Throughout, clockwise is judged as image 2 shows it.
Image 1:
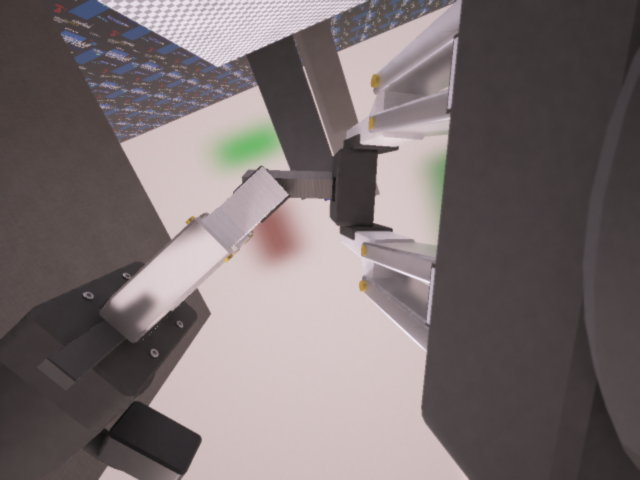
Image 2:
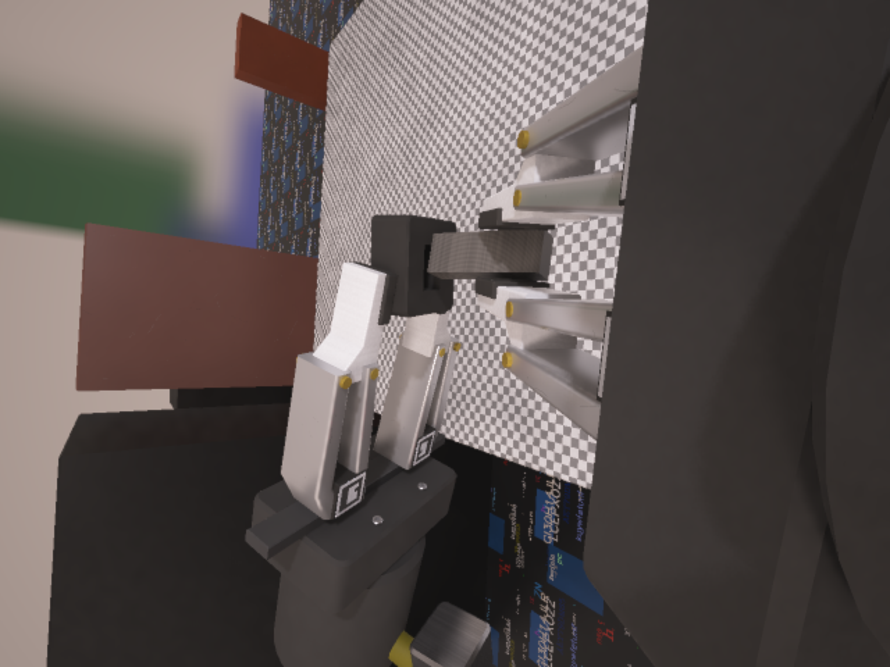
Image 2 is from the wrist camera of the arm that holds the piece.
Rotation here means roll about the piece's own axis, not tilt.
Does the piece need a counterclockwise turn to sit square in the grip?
yes
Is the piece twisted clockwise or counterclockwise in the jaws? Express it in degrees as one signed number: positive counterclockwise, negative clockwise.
-17
